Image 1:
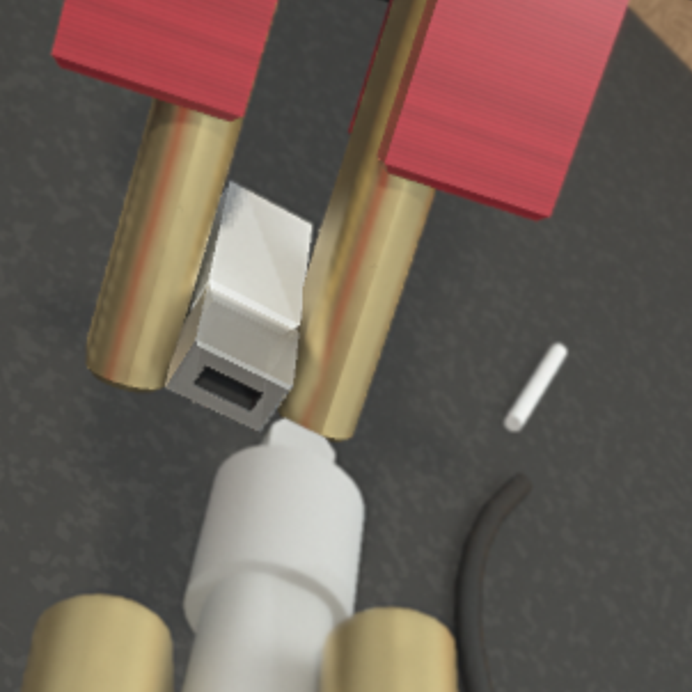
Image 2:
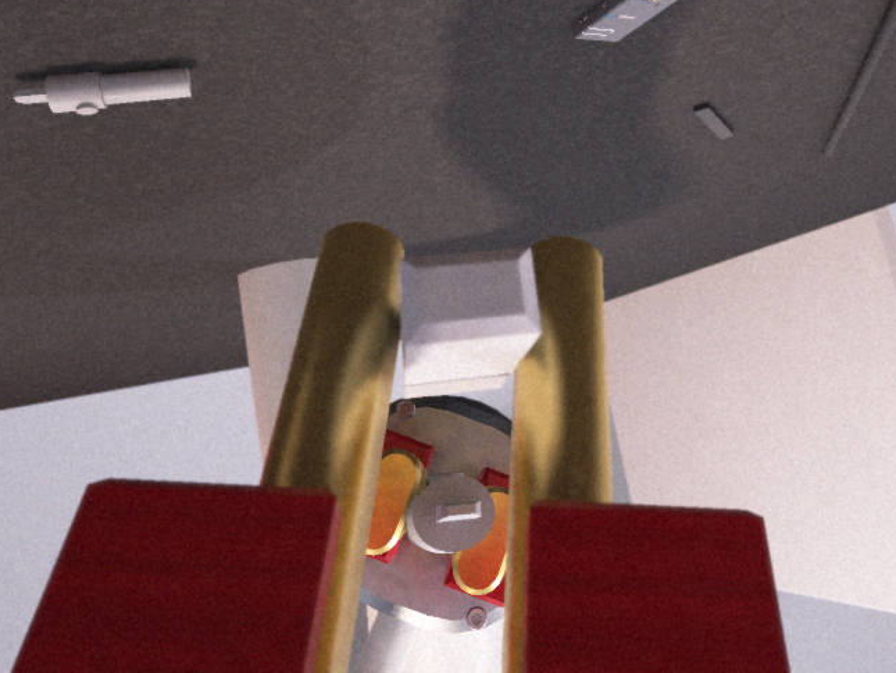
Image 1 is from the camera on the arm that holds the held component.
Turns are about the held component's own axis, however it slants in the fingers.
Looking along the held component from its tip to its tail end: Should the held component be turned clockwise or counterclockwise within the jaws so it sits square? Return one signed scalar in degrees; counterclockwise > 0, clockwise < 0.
-25
